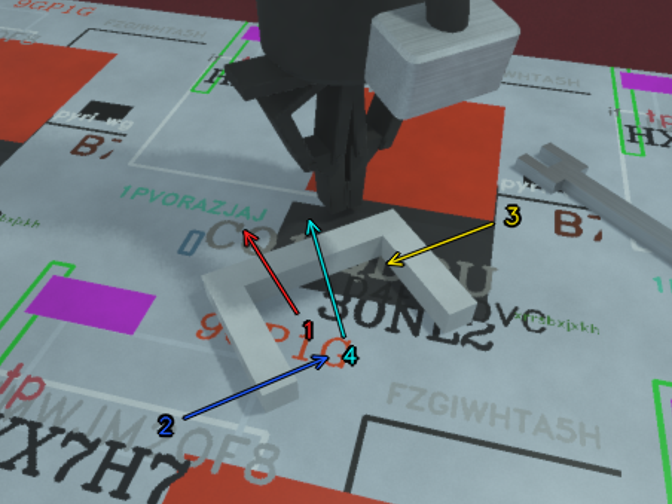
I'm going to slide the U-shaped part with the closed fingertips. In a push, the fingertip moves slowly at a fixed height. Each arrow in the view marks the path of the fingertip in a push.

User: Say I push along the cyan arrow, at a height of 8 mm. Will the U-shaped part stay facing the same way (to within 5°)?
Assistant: Yes.

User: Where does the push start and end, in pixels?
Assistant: From (343, 336) to (309, 220)
